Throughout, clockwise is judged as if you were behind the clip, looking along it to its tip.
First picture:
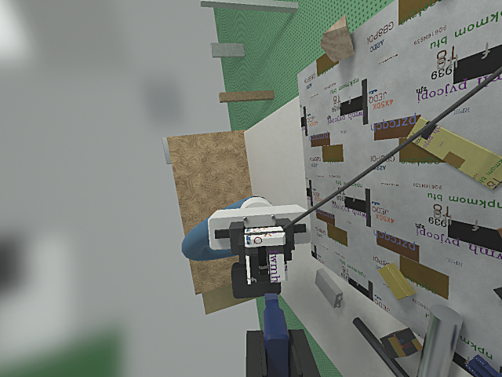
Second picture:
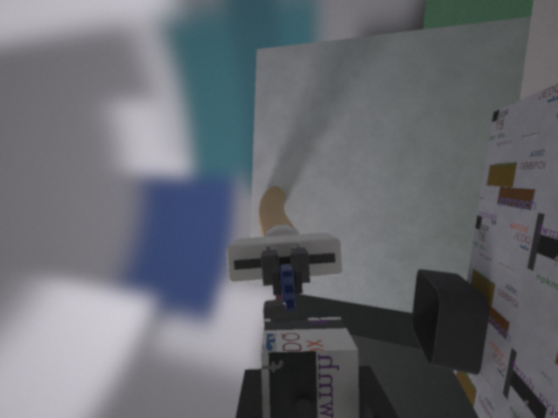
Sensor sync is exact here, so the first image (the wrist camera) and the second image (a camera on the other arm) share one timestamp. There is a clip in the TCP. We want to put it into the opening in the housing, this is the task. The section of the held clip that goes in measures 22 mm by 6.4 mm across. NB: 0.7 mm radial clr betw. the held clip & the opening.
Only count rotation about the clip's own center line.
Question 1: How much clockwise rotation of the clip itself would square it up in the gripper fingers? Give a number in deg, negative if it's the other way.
0

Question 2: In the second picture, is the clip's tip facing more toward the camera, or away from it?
Toward
